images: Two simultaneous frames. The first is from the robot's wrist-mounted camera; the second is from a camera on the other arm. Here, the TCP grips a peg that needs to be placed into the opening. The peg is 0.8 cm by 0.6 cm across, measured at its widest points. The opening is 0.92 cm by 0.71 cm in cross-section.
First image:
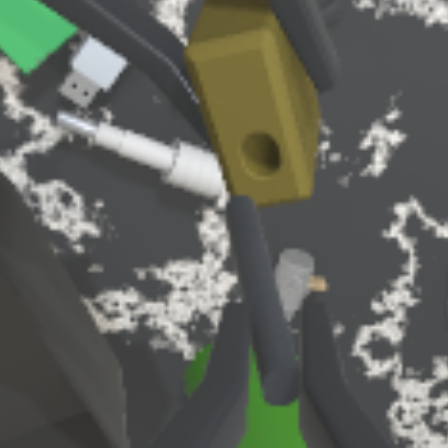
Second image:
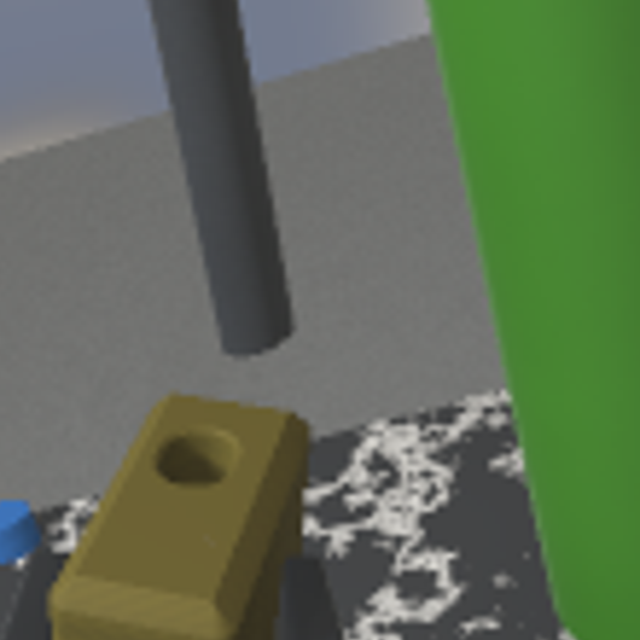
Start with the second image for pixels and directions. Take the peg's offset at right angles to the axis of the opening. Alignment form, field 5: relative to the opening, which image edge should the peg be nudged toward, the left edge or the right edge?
Left edge

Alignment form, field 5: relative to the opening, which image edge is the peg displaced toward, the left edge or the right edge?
Right edge

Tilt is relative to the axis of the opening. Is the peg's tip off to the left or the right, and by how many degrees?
The right, 13°

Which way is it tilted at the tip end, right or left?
right

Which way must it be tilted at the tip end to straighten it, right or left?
left

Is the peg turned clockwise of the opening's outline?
Yes.

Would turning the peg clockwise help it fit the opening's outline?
No.

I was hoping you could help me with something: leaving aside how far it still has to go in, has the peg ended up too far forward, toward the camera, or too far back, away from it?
back

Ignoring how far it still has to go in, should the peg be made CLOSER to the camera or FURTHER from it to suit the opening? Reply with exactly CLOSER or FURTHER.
CLOSER

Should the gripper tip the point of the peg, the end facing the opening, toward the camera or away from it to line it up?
Away from it

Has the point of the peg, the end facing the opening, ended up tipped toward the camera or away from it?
Toward the camera

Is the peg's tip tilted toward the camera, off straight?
Yes.
